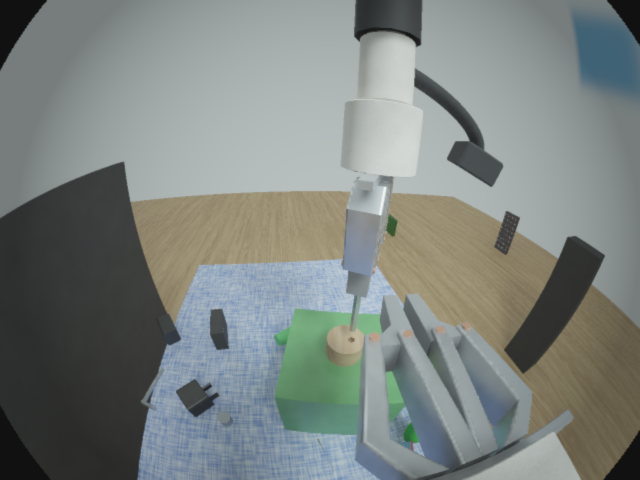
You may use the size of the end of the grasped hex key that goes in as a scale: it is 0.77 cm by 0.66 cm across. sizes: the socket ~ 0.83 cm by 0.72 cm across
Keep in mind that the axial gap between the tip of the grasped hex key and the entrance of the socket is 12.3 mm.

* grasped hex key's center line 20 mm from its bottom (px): (354, 317)
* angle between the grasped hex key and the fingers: 1.4°
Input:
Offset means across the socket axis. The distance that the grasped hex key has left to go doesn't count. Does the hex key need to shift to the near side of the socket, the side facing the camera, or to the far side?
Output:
near
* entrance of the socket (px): (351, 339)
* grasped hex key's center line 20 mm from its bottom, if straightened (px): (355, 317)
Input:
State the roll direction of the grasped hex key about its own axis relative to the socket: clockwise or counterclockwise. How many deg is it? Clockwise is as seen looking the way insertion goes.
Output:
Unclear from this view: probably between 54.0° clockwise and 9.0° clockwise. I'd look again from closer, or from another side.
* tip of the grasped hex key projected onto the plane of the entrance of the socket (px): (351, 337)
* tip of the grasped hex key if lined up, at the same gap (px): (352, 332)
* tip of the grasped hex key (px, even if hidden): (352, 329)
